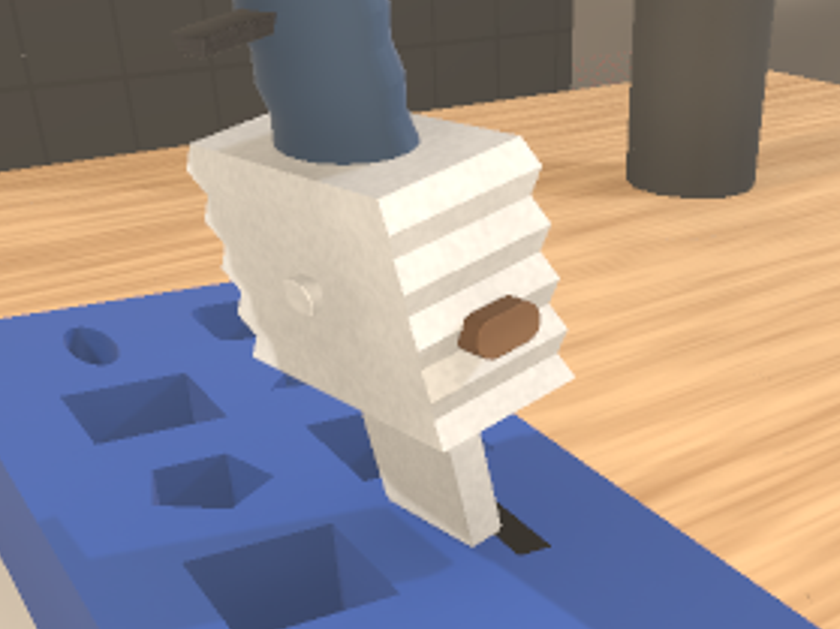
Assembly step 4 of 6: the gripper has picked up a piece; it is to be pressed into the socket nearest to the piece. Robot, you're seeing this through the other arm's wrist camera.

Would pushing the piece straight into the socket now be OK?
No. Tilt the piece's back end 11° right and 4° to the far side, pivoting on its tip. Roll it 8° clockwise, as seen from its back end. Move the piece 5.6 mm right and 2.5 mm to the far side. Then guide it straight in.
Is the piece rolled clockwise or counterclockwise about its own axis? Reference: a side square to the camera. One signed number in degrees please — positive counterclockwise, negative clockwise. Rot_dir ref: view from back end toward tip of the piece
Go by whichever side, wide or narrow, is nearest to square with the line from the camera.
+29
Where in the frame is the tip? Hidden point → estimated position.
[443, 515]
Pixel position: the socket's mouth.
[497, 519]
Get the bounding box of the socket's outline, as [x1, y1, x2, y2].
[446, 486, 552, 556]
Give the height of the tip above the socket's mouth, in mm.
2.0
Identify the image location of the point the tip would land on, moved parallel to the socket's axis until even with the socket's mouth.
[443, 531]
